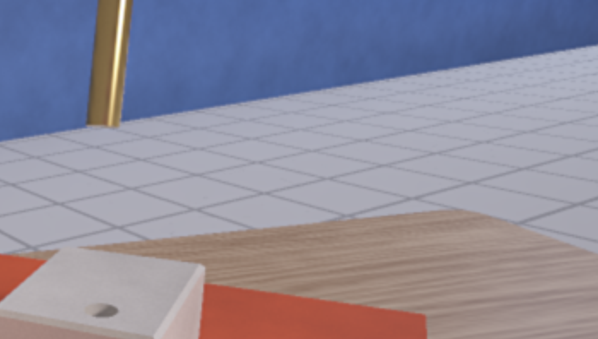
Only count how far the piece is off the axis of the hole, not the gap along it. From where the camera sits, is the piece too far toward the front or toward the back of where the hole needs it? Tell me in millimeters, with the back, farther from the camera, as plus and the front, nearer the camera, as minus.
+4.6 mm
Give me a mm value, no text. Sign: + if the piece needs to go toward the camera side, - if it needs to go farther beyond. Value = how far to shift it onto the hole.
4.6
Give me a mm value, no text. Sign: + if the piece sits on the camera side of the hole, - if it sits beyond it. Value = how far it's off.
-4.6
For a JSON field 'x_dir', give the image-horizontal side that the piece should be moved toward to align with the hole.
right
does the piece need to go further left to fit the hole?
no
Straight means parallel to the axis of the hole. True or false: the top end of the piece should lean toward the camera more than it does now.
True
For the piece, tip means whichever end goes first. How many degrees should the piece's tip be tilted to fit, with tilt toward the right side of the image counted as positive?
4°
